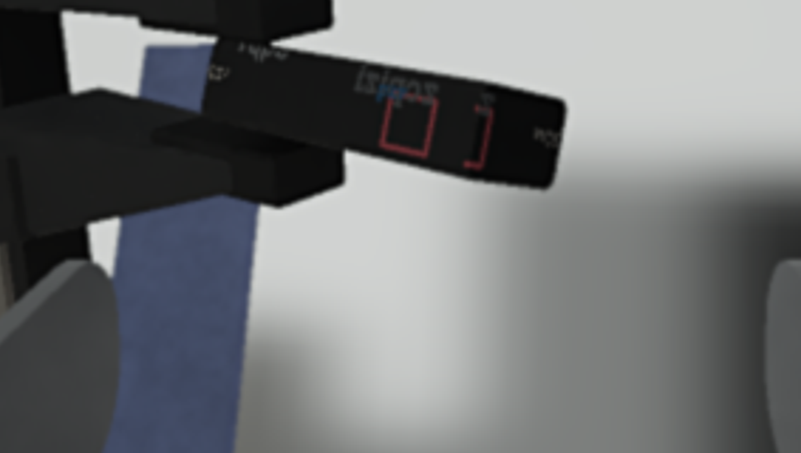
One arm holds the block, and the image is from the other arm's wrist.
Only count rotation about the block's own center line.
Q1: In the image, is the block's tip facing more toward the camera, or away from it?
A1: Toward

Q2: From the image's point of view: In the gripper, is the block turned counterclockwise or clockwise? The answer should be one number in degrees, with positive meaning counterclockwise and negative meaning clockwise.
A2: -20

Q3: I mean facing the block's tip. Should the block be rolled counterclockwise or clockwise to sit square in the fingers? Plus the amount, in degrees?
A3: 20° counterclockwise
